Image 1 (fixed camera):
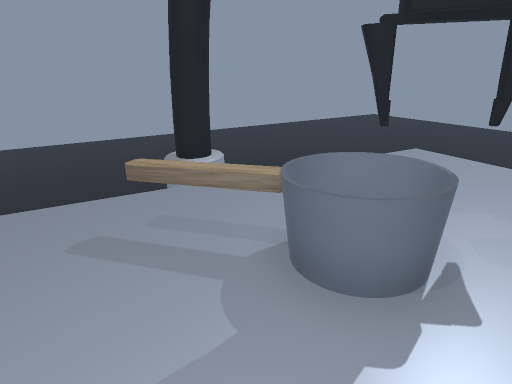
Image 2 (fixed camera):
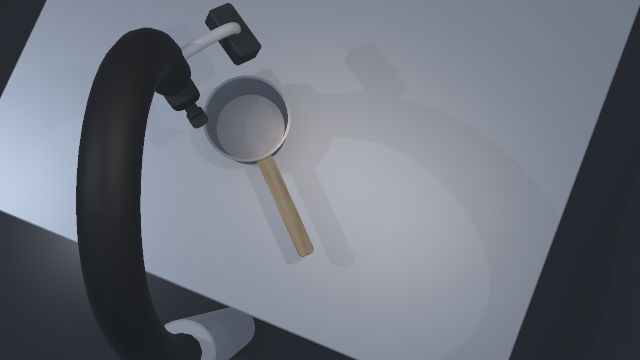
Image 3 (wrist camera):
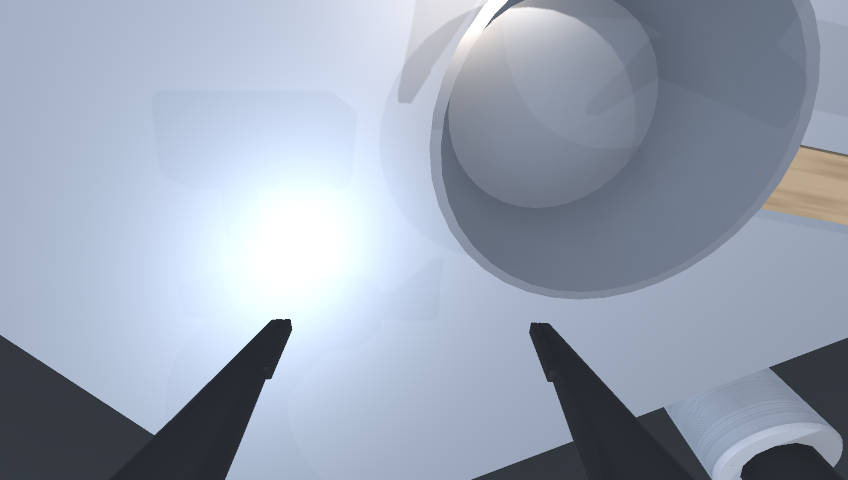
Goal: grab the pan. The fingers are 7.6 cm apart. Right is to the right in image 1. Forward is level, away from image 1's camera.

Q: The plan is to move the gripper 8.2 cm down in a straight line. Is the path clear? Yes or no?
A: No
